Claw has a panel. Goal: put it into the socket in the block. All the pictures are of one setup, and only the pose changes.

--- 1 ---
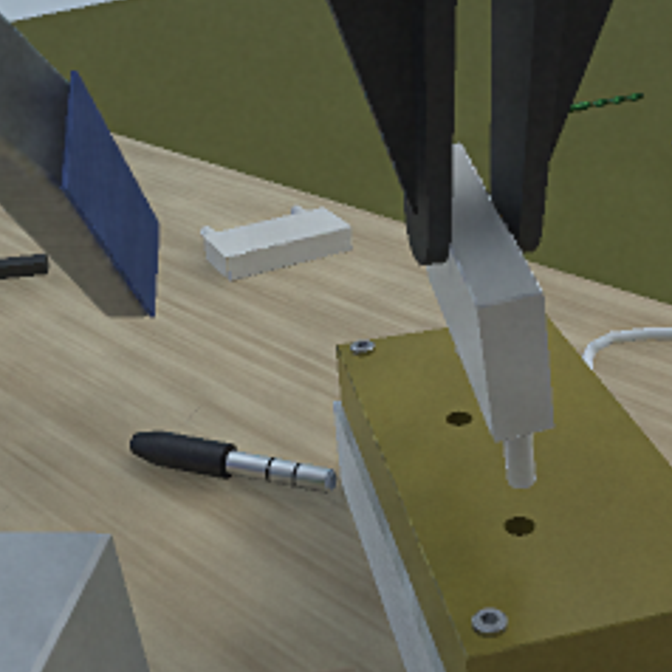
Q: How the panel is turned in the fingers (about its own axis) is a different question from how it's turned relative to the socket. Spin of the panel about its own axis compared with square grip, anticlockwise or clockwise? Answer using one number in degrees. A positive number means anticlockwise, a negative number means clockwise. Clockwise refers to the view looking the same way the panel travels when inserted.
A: -3
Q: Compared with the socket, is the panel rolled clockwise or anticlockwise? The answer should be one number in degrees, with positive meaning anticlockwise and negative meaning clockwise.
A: -4
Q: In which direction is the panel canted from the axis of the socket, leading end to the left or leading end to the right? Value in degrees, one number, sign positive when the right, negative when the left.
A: 6
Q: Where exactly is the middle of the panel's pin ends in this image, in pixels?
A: (493, 413)

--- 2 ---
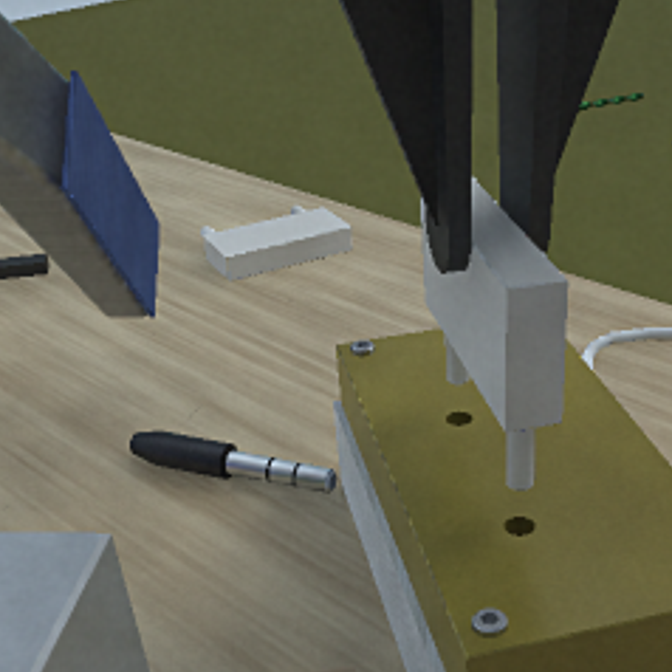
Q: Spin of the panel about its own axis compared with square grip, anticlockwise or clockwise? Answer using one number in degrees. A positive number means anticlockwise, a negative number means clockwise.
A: 0
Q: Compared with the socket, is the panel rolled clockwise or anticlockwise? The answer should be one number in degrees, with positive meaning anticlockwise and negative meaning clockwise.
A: 0
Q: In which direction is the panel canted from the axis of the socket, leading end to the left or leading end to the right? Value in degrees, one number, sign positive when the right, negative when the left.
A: 0
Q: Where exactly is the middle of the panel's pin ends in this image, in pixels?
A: (486, 428)
